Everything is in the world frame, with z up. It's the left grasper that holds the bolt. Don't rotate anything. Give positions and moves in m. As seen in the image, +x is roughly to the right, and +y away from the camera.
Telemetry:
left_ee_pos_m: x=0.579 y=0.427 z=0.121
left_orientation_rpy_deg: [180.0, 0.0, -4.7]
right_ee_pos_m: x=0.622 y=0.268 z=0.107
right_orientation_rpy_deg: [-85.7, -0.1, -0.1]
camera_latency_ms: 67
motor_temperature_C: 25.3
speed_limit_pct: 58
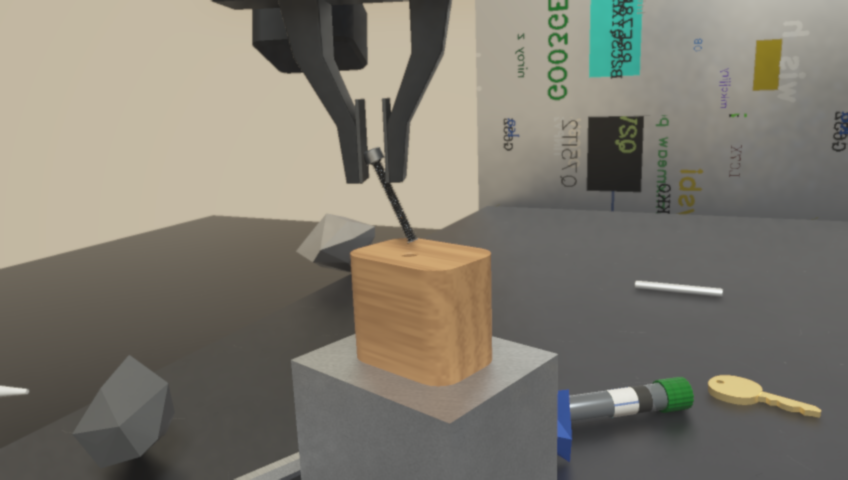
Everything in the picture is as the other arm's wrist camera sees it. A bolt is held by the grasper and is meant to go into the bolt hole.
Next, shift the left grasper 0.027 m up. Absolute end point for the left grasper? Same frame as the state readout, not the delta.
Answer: x=0.579 y=0.427 z=0.148
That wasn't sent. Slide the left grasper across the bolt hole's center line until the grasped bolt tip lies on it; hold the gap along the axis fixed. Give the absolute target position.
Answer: x=0.578 y=0.417 z=0.121
